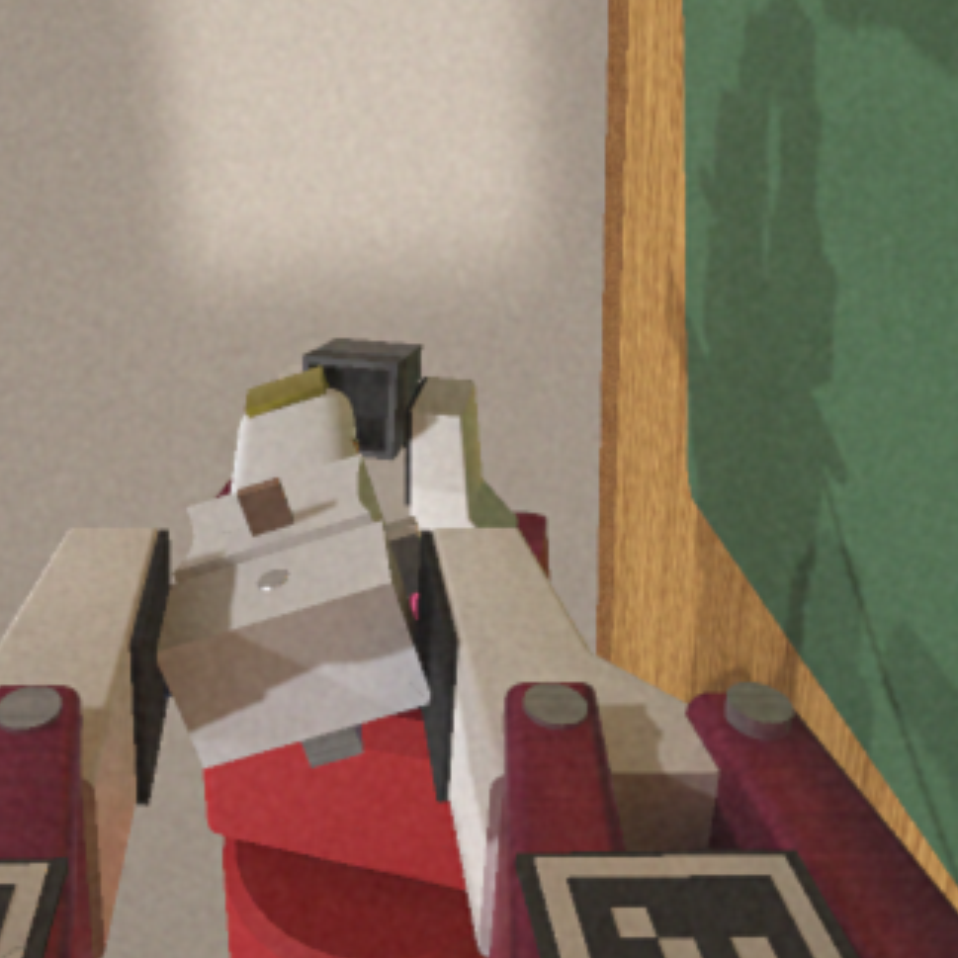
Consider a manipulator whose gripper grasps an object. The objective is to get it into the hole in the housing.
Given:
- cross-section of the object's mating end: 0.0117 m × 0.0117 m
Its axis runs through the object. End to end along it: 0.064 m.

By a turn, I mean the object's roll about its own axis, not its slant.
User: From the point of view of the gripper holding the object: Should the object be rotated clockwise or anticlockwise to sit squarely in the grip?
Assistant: clockwise
